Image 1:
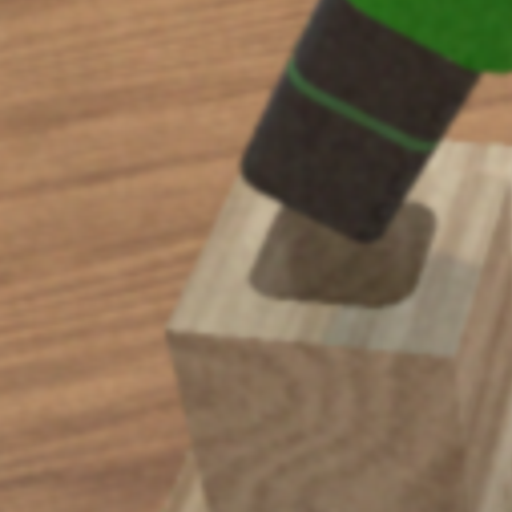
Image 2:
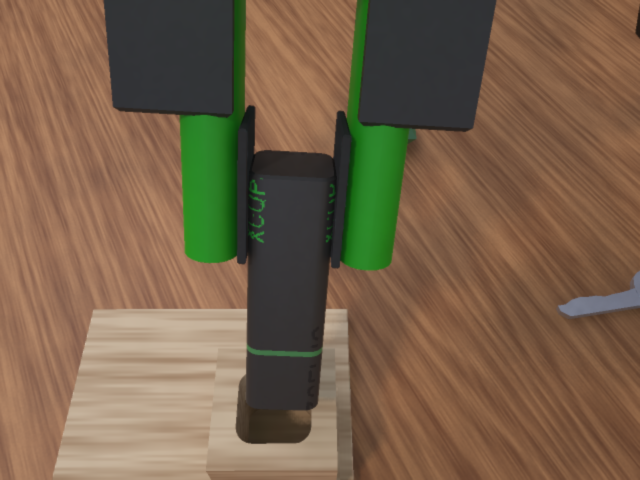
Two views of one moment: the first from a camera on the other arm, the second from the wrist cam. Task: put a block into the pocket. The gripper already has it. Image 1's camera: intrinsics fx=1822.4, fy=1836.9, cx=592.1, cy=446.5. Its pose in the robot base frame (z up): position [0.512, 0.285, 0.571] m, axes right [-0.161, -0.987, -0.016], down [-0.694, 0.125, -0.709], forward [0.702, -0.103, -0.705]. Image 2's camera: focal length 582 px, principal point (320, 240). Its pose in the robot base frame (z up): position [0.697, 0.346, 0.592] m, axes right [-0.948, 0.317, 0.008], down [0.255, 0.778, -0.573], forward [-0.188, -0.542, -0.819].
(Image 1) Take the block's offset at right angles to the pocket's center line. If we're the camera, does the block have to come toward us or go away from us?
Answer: away from us

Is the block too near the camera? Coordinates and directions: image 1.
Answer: Yes

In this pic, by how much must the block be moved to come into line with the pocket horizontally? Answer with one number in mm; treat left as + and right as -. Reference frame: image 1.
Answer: -1.0 mm

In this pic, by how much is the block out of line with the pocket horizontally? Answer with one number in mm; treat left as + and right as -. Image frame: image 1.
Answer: +1.0 mm

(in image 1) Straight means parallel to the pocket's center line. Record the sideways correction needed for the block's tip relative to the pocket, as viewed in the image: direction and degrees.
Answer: Right, 26°

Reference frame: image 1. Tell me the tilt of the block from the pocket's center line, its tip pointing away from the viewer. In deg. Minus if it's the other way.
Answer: 14

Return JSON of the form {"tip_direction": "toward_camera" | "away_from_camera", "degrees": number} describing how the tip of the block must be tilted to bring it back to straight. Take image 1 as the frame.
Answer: {"tip_direction": "toward_camera", "degrees": 14}
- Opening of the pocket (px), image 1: (345, 248)
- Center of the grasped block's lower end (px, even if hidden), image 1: (325, 167)
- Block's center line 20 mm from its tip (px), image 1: (390, 49)
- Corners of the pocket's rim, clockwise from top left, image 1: (285, 190), (446, 203), (408, 311), (238, 296)
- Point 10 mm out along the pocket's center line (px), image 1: (335, 182)
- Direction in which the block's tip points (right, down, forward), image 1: [-0.46, 0.53, 0.72]
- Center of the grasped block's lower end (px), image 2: (282, 387)
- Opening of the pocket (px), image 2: (274, 405)
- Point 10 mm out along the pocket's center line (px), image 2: (272, 393)
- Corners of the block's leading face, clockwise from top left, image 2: (252, 365), (314, 367), (315, 411), (247, 408)
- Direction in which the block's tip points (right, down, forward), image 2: [-0.07, 0.90, 0.43]
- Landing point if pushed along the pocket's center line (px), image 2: (284, 405)
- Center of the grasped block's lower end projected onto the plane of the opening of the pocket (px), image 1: (338, 264)
